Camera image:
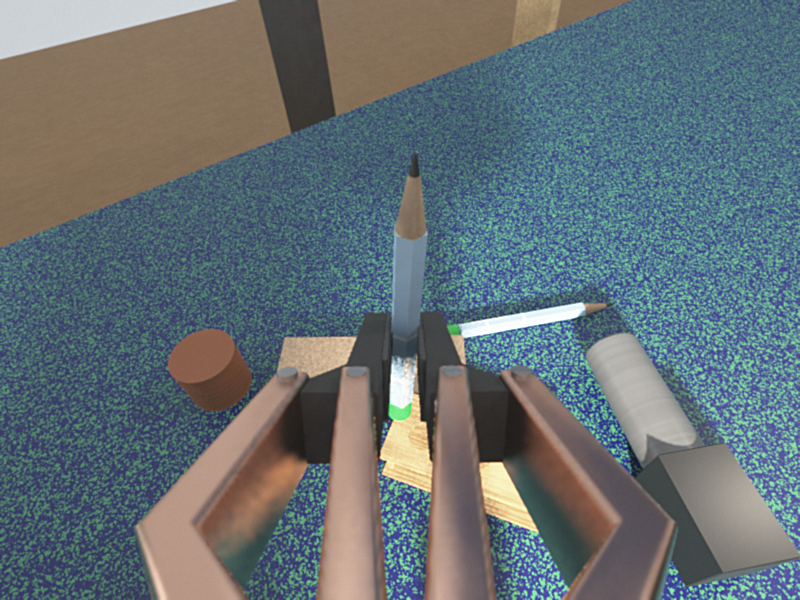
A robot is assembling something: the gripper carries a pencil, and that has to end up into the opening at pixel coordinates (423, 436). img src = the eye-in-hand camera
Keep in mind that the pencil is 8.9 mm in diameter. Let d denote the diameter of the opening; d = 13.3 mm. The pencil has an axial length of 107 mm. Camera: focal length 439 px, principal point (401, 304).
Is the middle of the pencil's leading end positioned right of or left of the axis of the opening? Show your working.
Leading end at (399, 412), opening at (423, 436)
Gap along the axis ≈ 33.7 mm
Pushed straight in, it lands at (403, 447)
Its miss has a component of 20.5 px left
Scale that way ≈ 2.22 px/mm
Offset = 20.5 / 2.22 = 9.2 mm
Answer: left
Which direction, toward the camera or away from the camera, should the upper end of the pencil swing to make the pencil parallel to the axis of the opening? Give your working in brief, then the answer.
If it were straight, the pencil would be seen about 27° from end-on
It's seen about 30° from end-on
Its upper end leans 30 - 27 = 3° away from the camera, so its leading end points toward the camera
Answer: toward
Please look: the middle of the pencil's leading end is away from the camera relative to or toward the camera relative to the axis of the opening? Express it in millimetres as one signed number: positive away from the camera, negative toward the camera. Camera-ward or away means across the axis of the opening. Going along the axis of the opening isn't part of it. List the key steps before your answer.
Leading end at (399, 412), opening at (423, 436)
Gap along the axis ≈ 33.7 mm
Pushed straight in, it lands at (403, 447)
Its miss has a component of 9.9 px toward the camera
Scale that way ≈ 2.14 px/mm
Offset = 9.9 / 2.14 = 4.6 mm
Answer: -4.6
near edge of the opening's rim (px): (424, 450)
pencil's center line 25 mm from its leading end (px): (402, 375)
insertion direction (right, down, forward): [0.04, 0.65, 0.76]
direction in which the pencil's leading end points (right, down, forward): [-0.03, 0.69, 0.72]
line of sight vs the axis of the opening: 24 degrees
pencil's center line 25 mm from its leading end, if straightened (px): (396, 378)
